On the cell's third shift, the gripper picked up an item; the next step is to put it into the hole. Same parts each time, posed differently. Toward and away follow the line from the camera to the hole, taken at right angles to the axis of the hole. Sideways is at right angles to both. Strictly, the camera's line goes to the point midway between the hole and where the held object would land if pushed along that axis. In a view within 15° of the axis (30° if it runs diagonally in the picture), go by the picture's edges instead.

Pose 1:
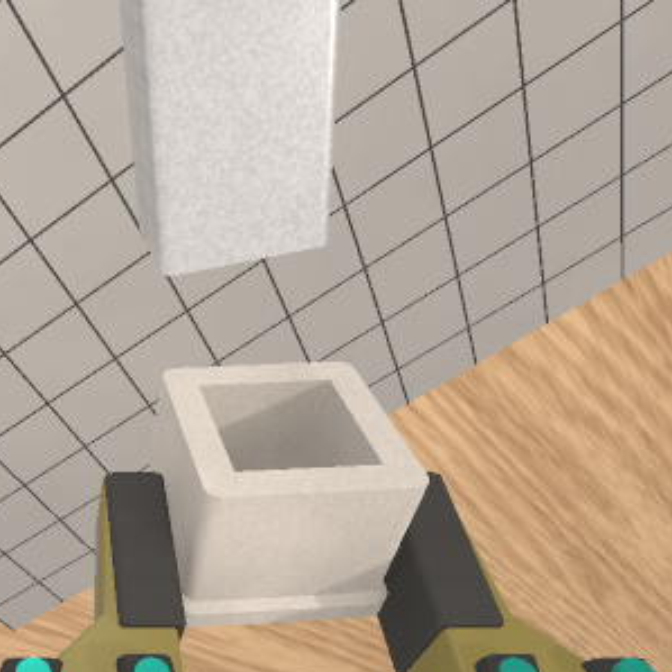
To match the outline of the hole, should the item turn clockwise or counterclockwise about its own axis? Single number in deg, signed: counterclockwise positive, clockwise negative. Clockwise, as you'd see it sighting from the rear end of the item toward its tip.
1.4

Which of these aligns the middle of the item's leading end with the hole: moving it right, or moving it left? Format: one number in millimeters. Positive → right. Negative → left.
13.5

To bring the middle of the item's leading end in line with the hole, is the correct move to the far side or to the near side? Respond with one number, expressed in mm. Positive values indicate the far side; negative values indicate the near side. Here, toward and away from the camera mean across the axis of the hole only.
-2.1

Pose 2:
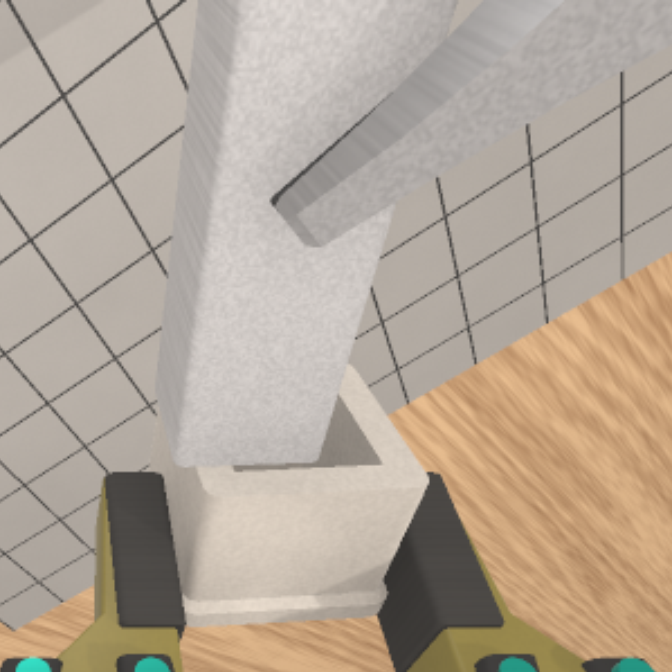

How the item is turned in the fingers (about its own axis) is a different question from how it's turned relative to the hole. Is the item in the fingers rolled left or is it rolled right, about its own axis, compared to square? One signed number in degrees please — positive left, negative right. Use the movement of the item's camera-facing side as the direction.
2.9

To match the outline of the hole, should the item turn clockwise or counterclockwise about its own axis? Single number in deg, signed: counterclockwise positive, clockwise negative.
2.9

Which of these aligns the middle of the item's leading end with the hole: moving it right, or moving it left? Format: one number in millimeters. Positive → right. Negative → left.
7.3

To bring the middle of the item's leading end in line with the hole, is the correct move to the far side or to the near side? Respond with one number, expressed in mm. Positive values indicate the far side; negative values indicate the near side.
3.4

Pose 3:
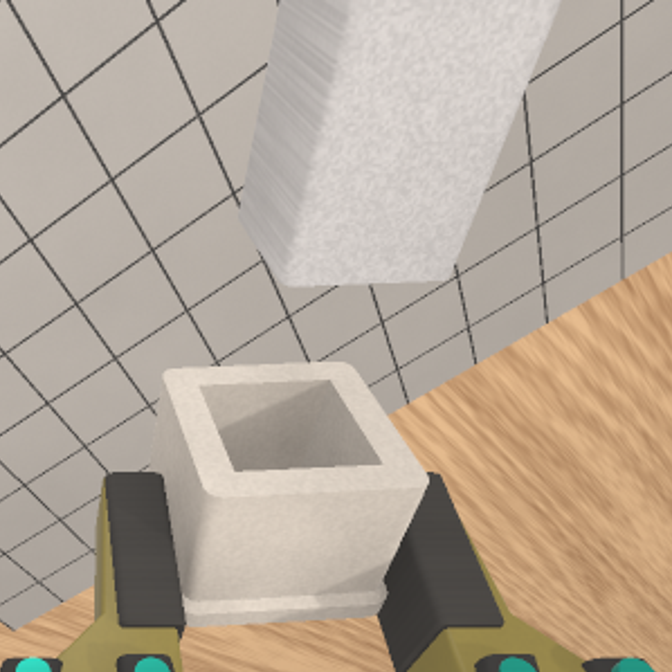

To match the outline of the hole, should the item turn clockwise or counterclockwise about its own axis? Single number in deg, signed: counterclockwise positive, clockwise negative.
0.0

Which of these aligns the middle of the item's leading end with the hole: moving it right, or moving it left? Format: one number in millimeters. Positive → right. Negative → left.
0.0

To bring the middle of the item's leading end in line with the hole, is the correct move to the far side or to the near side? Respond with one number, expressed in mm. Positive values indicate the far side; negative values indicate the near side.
0.0

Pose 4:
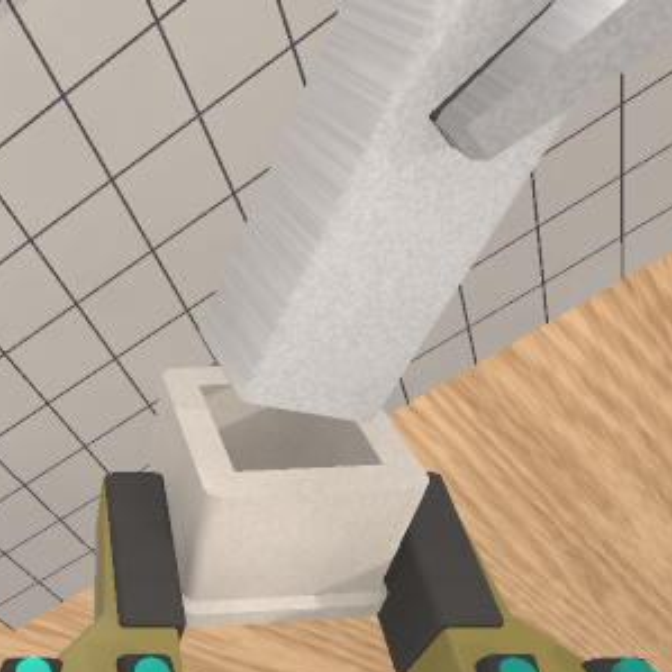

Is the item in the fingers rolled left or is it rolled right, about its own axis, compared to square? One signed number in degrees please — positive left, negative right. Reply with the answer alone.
-0.9

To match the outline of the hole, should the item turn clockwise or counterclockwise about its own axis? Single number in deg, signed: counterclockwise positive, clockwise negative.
-1.7

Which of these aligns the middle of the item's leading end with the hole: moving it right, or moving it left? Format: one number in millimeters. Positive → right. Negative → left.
2.2

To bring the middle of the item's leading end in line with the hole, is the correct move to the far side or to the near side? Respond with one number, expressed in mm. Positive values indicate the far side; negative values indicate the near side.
1.1

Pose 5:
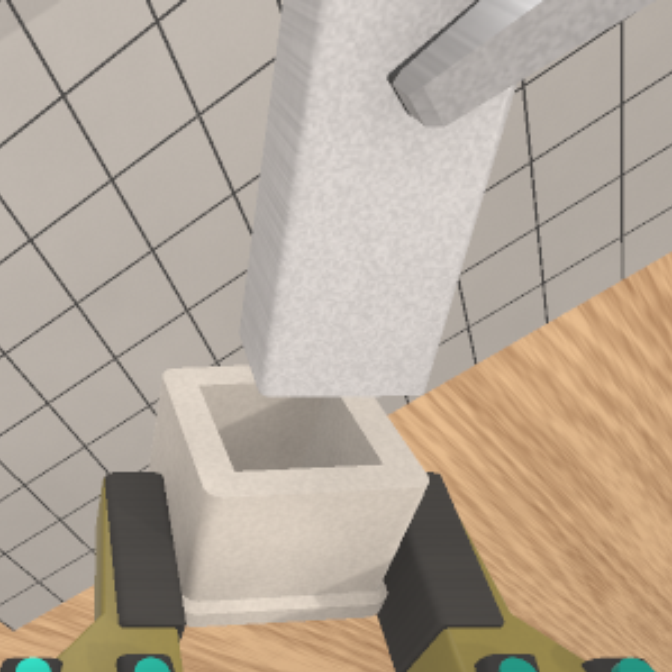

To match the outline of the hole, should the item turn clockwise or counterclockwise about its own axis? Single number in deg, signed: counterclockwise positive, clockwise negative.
8.4

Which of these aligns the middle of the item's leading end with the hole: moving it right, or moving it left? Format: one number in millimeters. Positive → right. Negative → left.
-2.6

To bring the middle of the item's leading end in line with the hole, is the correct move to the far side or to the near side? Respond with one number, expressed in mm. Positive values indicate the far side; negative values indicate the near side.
1.7

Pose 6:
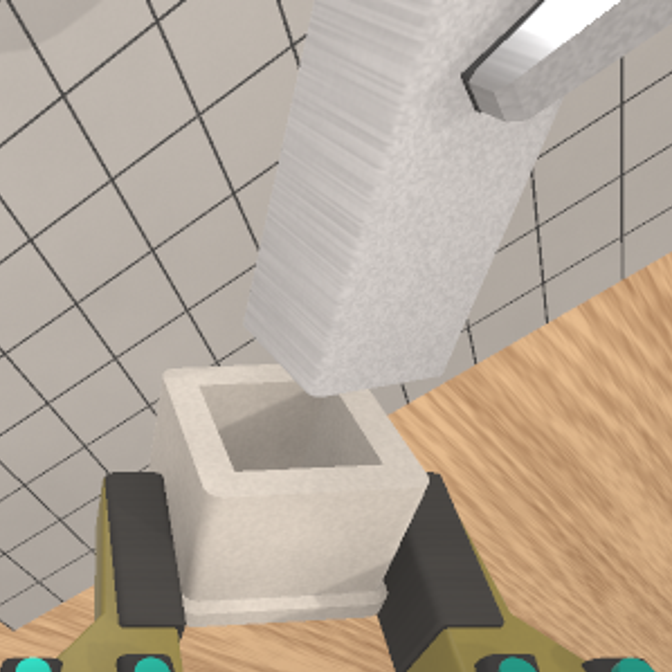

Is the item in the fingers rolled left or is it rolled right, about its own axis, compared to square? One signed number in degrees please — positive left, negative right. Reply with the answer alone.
0.0

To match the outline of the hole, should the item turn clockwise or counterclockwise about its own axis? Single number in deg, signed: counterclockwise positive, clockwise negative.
-11.4

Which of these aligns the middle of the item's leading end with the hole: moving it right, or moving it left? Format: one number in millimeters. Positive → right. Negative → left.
-3.9

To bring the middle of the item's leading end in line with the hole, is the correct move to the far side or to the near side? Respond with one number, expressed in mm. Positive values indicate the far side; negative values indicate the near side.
-3.9

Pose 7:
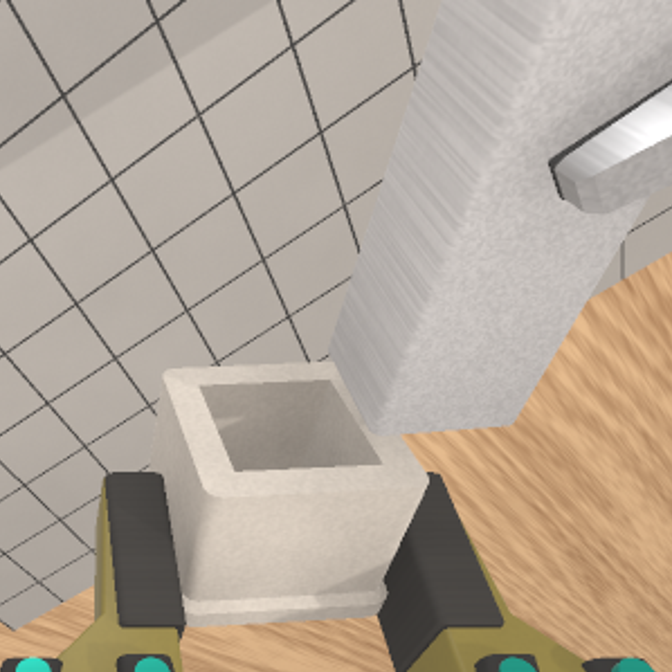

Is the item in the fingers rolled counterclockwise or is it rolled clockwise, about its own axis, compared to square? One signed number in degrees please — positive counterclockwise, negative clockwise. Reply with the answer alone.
-0.1

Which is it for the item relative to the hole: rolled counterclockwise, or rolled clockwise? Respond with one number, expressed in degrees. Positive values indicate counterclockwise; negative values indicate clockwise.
0.0

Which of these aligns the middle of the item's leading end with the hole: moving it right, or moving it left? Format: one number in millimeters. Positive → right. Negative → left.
-15.1

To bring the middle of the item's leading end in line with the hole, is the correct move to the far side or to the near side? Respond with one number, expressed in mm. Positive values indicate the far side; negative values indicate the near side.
-10.5

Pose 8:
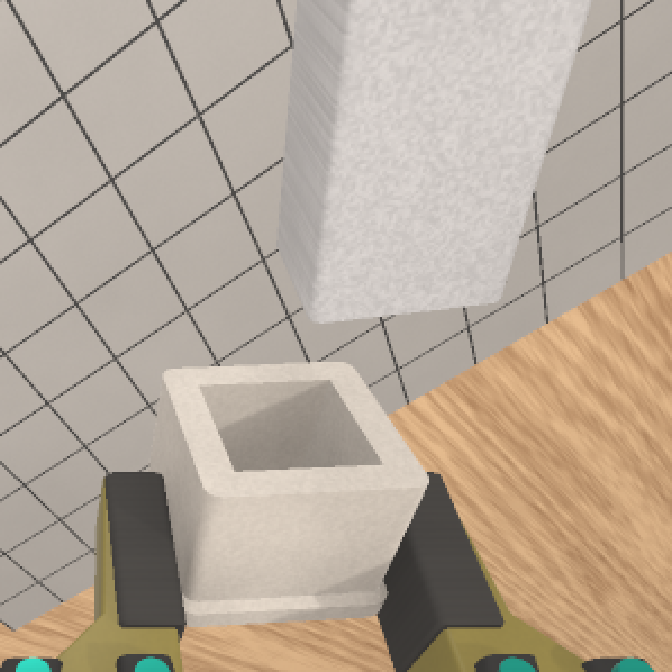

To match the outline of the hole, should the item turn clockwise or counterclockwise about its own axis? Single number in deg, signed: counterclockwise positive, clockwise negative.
5.8

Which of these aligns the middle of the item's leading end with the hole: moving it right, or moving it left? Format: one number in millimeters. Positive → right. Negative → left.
-5.5

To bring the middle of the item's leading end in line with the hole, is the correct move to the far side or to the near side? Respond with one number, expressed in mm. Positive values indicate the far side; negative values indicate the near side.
4.5
